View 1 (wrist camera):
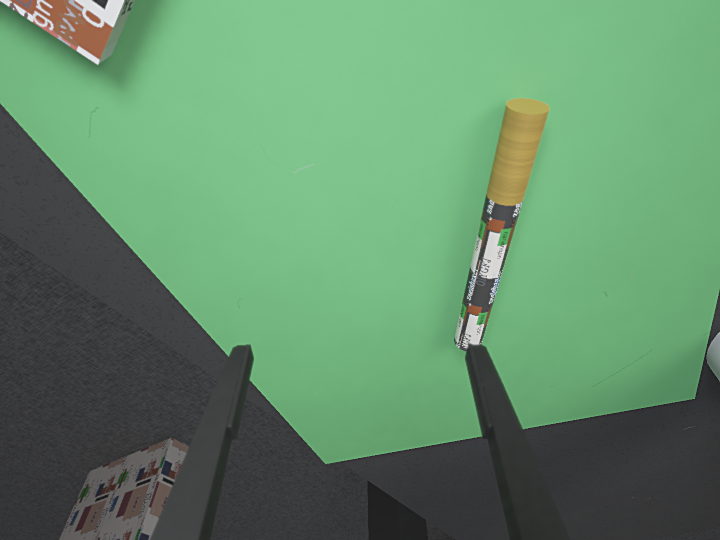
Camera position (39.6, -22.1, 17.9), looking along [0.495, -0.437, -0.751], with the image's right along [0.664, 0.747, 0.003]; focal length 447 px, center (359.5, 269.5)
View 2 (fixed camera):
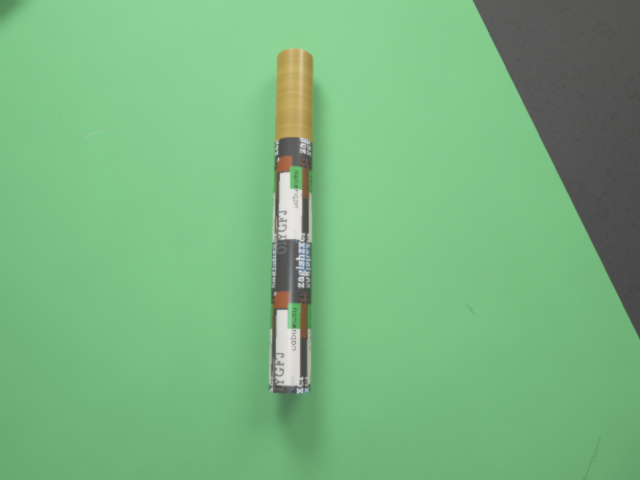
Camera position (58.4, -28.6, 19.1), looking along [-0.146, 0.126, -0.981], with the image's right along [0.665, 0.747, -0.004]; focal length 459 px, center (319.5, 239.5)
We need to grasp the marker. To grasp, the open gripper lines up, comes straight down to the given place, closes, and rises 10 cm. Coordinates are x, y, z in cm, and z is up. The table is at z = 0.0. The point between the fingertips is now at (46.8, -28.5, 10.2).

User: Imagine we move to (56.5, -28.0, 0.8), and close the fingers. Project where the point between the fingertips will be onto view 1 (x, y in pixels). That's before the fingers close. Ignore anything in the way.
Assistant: (488, 291)

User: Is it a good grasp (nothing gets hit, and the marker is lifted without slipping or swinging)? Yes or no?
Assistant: Yes

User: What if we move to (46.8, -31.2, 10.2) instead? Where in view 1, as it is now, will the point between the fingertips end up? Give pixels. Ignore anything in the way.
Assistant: (292, 388)

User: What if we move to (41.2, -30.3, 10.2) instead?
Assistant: (137, 268)

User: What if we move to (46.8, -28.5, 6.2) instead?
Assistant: (359, 257)
